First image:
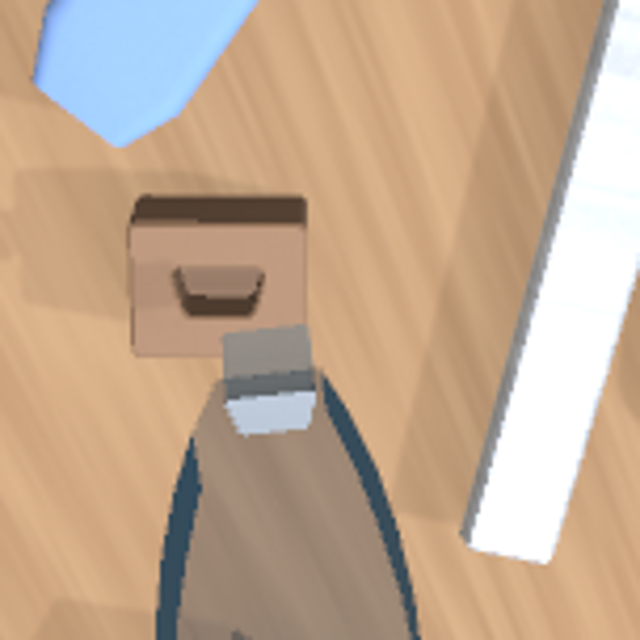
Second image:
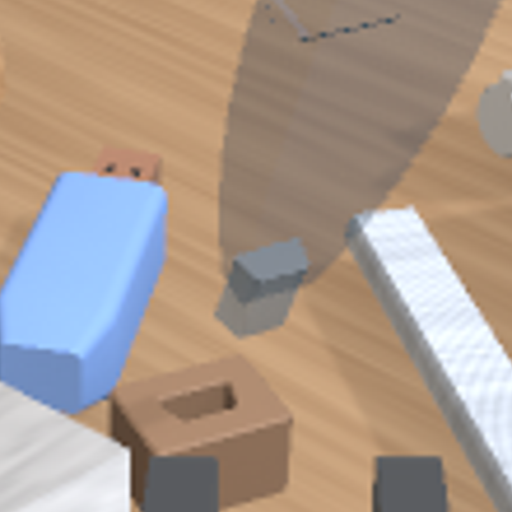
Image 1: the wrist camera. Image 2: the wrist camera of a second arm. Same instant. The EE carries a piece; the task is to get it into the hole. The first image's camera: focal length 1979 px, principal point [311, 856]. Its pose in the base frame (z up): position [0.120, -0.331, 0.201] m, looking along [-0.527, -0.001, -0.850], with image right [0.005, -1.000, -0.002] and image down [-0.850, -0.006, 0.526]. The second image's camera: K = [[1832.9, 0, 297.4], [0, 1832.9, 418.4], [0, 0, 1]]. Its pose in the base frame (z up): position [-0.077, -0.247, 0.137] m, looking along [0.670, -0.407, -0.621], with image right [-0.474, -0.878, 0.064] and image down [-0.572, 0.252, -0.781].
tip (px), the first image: [267, 345]
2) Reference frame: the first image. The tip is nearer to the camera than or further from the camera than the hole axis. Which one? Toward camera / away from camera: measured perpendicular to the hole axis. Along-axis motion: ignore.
further
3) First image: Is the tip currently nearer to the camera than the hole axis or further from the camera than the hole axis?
further
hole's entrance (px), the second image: [200, 400]
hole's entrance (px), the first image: [218, 292]
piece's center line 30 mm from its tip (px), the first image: [283, 566]
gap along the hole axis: 10.9 mm
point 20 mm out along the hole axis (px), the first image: [208, 357]
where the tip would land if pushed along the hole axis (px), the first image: [269, 311]
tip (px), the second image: [252, 319]
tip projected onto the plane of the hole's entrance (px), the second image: [247, 398]
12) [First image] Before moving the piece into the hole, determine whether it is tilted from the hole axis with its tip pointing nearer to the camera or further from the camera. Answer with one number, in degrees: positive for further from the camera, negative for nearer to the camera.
-18
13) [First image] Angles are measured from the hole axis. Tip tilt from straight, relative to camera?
18° toward the camera.
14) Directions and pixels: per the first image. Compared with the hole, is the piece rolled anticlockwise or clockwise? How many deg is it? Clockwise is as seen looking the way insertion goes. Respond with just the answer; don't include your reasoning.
anticlockwise, 6°
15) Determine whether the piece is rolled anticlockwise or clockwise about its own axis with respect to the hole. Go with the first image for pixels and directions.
anticlockwise
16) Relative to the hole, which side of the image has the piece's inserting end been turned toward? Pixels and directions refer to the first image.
Left
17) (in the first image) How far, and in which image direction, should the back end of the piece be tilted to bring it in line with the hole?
6° to the left
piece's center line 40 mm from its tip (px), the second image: [361, 49]
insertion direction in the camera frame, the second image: [-0.06, 0.78, 0.62]
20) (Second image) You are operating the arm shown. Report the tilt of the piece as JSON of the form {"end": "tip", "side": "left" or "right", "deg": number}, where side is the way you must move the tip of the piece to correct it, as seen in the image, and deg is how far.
{"end": "tip", "side": "right", "deg": 12}
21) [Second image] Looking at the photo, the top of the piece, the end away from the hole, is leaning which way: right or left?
right
